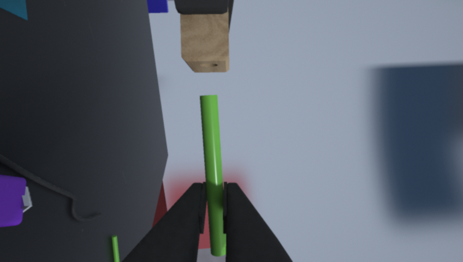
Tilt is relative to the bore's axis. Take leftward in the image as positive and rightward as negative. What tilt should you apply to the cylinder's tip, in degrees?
-3°
